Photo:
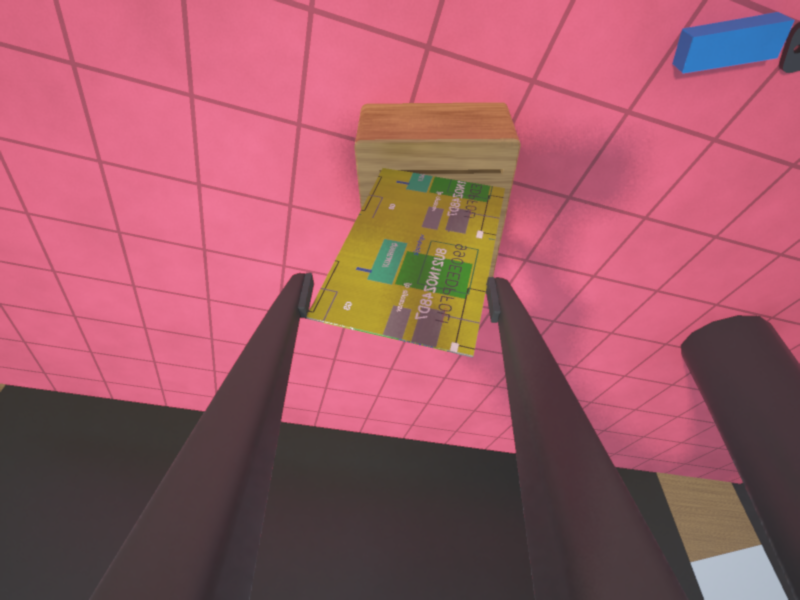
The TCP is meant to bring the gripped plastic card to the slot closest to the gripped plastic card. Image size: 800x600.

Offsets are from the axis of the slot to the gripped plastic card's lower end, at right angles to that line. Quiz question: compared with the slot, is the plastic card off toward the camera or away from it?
Toward it

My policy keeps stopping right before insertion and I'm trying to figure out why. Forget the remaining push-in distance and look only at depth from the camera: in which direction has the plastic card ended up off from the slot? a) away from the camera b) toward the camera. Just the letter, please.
b

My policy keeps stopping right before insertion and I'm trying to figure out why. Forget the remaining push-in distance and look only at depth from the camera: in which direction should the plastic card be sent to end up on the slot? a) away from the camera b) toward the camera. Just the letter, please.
a

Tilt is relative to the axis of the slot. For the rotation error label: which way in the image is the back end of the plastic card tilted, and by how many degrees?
Left, 14°

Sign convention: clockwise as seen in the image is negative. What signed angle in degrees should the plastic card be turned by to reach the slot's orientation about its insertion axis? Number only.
2

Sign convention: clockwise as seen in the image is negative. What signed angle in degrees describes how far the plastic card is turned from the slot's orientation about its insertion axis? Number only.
-2

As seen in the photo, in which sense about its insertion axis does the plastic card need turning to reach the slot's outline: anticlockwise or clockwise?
anticlockwise
